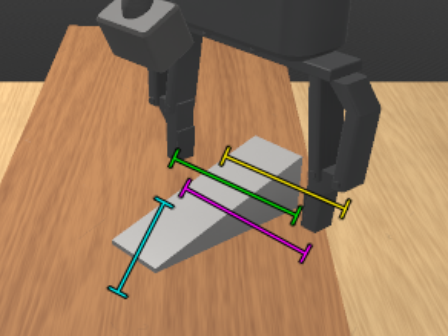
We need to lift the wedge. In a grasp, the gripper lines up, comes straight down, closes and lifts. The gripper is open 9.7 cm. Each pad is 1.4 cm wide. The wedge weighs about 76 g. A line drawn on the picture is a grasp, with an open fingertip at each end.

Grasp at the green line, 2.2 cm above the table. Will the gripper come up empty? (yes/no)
no
